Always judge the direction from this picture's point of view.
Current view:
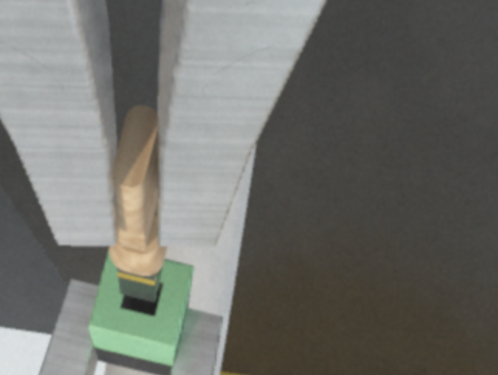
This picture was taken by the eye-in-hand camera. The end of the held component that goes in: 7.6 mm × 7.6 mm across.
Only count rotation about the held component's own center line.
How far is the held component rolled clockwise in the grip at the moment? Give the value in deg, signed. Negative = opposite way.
+14.0
